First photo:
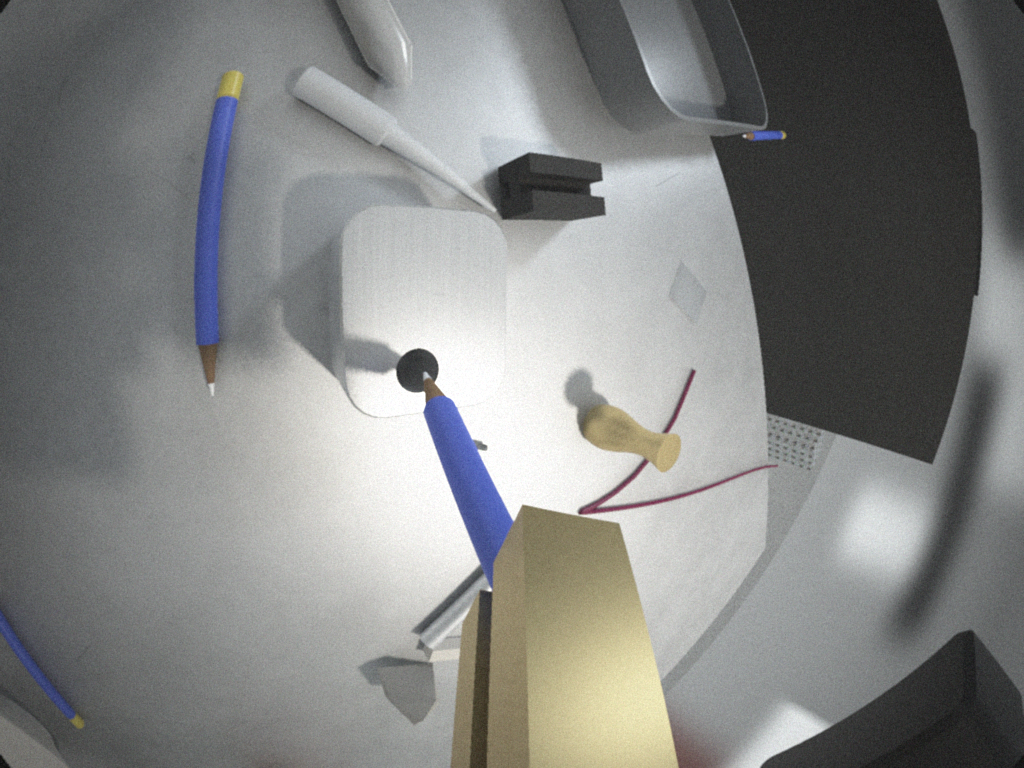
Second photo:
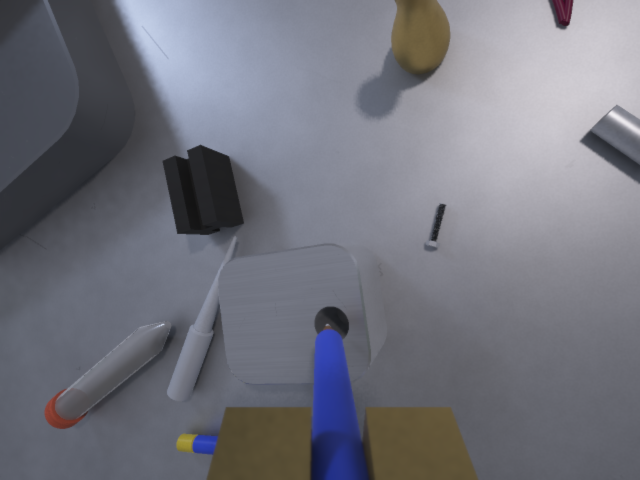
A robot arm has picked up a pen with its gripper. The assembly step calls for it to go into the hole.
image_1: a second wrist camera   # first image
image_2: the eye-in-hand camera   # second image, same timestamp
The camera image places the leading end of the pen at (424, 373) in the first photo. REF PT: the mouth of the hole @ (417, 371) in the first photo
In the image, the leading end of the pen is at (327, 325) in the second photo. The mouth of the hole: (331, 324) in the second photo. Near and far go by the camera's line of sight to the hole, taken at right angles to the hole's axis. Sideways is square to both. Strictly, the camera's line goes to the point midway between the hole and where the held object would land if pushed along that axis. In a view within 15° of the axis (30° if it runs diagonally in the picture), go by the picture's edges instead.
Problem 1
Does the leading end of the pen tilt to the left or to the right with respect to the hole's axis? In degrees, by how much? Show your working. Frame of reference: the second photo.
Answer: Leading end at (327, 325)
50 mm back along its center line: (333, 404)
If it were straight, that would be at (248, 379)
The difference has a component of 79.5 px to the right
At about 4.72 px/mm, that's 79.5 / 4.72 = 16.8 mm
Its back end leans asin(16.8 / 50) = 20° that way, so its leading end points to the left
Answer: 20° left

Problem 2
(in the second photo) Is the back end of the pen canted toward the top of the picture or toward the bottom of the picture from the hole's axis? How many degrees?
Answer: 4° down

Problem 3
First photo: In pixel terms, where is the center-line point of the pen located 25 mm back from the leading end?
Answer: (448, 432)

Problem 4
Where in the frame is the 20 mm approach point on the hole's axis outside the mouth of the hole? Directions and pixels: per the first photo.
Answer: (445, 386)

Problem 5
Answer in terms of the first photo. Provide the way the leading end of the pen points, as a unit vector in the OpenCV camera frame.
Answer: [-0.38, -0.52, 0.76]

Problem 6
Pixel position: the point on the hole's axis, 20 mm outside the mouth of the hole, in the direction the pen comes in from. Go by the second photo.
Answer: (310, 339)

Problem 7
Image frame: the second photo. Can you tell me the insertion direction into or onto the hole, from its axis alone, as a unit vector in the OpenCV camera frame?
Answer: [0.34, 0.01, 0.94]

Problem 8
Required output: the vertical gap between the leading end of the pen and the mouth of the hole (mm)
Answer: 3.9

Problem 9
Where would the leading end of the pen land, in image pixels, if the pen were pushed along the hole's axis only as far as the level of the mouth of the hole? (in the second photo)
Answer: (331, 322)

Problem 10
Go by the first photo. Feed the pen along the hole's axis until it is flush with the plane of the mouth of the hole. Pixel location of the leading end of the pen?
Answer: (420, 370)

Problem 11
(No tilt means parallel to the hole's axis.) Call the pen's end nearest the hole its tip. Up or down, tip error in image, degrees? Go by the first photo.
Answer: Up 20°
